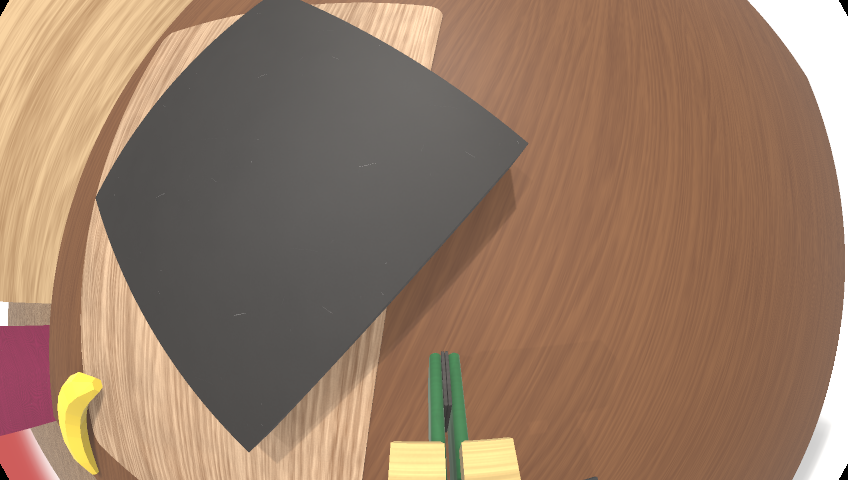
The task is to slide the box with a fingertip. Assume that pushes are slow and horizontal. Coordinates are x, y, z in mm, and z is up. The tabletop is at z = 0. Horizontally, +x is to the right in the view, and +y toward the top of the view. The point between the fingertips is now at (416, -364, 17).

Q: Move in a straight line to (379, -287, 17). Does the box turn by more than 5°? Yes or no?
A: Yes

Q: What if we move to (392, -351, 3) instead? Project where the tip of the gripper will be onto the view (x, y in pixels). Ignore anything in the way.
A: (385, 330)

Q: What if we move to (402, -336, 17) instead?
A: (406, 297)

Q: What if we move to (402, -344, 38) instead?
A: (403, 325)

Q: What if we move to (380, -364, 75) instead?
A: (294, 435)
